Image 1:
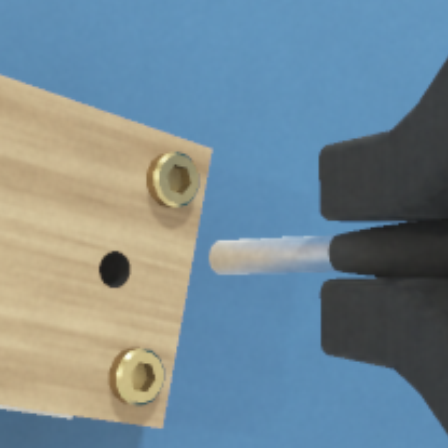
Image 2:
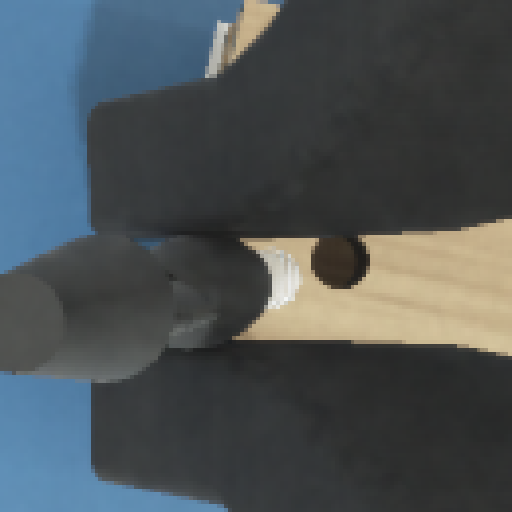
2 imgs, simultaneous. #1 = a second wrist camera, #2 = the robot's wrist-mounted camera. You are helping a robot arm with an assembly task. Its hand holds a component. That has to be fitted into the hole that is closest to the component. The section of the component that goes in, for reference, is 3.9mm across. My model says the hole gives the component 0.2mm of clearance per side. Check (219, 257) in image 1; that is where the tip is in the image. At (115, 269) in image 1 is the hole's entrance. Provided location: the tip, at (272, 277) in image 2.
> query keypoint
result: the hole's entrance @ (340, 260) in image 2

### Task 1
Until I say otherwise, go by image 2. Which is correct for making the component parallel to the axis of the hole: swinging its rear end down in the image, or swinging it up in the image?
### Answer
up

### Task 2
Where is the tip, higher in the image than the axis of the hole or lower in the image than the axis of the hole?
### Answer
lower

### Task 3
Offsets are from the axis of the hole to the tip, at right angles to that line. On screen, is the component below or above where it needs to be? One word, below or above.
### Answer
below

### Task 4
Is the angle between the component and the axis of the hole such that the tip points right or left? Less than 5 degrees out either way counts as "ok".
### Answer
right

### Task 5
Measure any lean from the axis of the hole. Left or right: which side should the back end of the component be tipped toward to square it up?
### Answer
Right

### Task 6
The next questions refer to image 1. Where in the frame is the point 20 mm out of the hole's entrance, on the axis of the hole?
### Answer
(219, 270)

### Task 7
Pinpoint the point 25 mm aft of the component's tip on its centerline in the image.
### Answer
(409, 250)

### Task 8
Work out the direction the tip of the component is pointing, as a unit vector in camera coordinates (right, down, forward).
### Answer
[-0.82, 0.05, 0.57]

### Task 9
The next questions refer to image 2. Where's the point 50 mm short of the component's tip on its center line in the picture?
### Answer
(134, 302)

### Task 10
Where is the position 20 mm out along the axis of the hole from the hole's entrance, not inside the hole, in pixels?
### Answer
(379, 255)

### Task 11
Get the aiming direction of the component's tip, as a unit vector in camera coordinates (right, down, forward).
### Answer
[0.19, 0.00, 0.98]

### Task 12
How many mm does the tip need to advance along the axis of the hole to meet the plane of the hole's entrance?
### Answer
12 mm

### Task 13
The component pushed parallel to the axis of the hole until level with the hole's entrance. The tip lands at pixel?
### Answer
(256, 278)

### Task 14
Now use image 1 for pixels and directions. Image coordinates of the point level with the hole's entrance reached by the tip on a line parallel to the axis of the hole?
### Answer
(157, 258)

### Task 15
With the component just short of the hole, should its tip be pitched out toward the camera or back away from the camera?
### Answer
Back away from the camera

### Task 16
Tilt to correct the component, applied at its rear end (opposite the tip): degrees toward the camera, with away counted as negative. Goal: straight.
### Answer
12°
